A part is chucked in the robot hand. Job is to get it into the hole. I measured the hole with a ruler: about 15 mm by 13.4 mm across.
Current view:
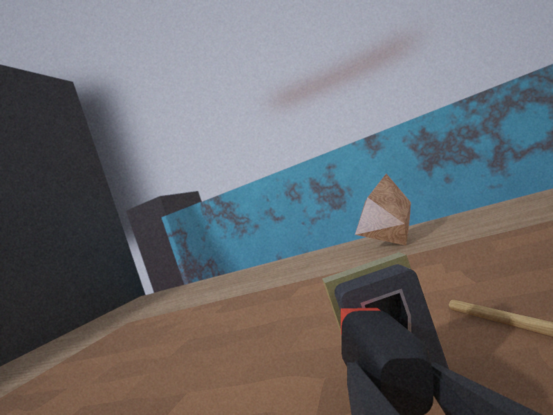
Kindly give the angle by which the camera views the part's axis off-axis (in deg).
26

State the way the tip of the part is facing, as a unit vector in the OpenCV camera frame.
[-0.04, 0.01, 1.00]

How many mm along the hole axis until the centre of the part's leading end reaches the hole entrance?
0.4 mm

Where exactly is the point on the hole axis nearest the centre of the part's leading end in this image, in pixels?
x=389, y=319

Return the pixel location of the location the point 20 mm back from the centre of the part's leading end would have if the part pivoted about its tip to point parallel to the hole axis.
x=377, y=354

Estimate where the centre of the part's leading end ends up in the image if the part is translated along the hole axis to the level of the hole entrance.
x=358, y=328

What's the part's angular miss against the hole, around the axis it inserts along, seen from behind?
19 degrees clockwise

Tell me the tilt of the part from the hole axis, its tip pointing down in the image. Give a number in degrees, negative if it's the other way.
1

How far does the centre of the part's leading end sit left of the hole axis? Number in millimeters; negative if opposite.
10.8

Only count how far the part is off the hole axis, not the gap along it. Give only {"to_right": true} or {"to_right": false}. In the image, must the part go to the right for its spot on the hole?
{"to_right": true}

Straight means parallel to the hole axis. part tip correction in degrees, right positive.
2

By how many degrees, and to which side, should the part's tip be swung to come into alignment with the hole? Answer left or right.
2 degrees, right

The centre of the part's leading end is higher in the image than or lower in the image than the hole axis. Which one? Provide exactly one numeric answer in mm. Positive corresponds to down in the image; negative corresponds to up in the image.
3.5
